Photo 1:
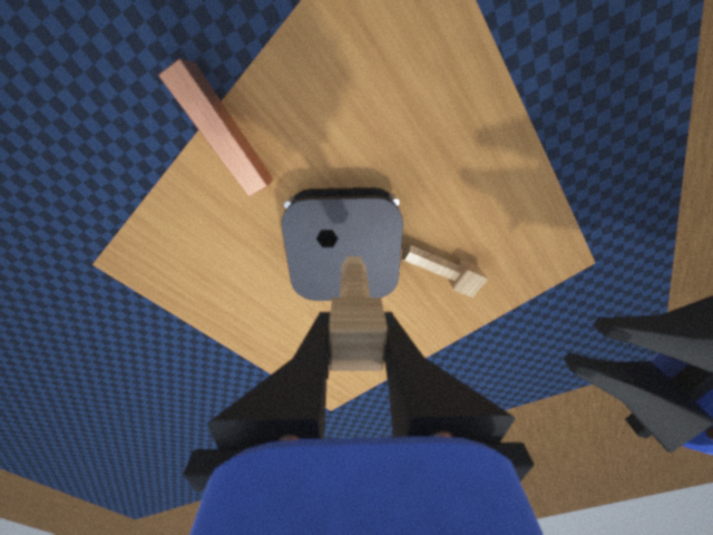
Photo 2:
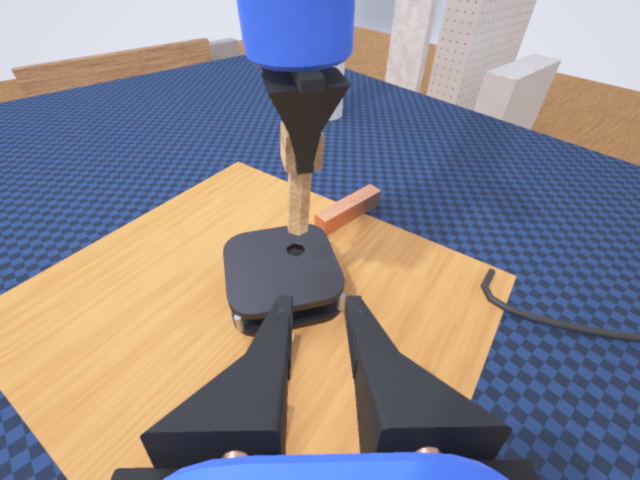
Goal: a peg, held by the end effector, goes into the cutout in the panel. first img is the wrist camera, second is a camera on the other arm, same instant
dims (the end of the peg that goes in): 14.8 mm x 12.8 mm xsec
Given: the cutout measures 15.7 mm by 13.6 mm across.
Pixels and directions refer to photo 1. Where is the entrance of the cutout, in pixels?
[327, 238]
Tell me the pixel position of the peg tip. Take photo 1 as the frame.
[353, 265]
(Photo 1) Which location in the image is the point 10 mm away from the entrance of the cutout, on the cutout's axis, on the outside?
[326, 245]
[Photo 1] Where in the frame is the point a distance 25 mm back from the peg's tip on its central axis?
[354, 287]
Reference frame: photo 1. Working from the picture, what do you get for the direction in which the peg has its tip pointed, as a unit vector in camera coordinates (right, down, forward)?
[-0.03, -0.46, 0.89]
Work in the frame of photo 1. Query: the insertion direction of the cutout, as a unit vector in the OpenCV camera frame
[-0.03, -0.52, 0.86]
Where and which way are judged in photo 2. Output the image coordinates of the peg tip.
[297, 228]
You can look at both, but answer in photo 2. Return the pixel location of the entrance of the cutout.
[295, 249]
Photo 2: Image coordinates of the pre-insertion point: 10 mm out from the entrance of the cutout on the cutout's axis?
[295, 239]
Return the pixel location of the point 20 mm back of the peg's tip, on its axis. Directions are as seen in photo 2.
[298, 204]
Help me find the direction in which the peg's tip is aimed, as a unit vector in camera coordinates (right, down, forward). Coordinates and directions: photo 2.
[-0.08, 0.75, 0.65]
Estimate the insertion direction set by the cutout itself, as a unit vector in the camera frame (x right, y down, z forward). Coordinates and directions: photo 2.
[-0.01, 0.74, 0.67]
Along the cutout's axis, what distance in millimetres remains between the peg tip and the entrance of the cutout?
36 mm
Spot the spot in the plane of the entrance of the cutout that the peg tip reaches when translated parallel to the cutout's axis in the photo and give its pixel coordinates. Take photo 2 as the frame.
[298, 265]
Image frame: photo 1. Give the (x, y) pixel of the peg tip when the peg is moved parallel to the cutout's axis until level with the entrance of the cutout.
[352, 239]
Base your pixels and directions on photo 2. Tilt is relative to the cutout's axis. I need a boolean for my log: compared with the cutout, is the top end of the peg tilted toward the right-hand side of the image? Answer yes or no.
yes
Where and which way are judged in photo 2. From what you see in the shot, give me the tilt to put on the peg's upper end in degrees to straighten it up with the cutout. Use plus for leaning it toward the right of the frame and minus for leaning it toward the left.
-4°
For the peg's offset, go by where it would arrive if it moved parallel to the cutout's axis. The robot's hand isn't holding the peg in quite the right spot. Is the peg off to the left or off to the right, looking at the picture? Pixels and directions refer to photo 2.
It's off to the right.
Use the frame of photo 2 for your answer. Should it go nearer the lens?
No
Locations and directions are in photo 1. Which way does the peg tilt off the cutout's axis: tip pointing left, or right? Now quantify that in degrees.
1° right
